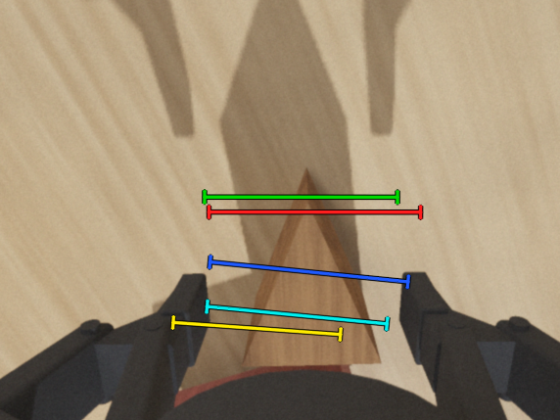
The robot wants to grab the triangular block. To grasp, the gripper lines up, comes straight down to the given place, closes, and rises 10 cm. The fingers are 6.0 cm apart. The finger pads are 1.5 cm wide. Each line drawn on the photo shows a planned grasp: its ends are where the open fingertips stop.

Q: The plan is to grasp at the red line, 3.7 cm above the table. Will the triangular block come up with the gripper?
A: Yes
